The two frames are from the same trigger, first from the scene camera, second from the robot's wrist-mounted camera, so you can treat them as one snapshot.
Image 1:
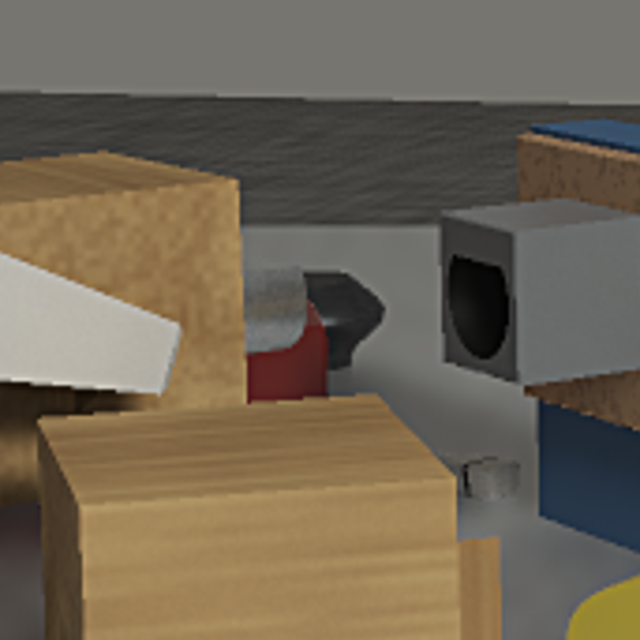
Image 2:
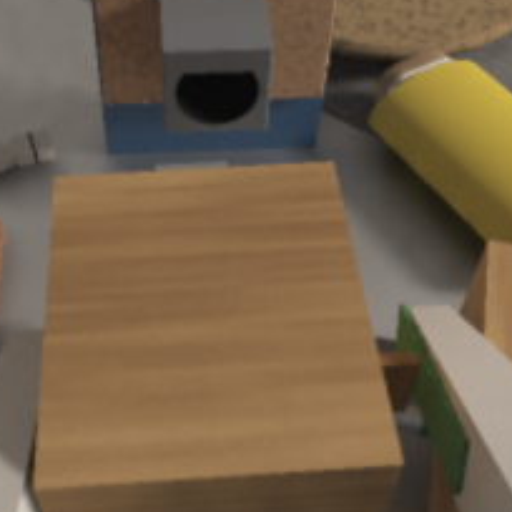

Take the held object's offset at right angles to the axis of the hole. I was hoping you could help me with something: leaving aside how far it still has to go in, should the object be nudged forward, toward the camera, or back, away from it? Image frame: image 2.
back
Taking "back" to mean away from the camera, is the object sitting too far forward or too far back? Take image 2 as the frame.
too far forward
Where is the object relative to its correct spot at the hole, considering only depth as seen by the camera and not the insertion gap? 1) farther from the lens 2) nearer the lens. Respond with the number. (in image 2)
2
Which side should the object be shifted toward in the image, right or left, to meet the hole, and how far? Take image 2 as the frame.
Right, 7.1 mm
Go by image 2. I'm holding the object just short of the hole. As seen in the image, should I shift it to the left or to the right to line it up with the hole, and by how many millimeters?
To the right, 7.1 mm
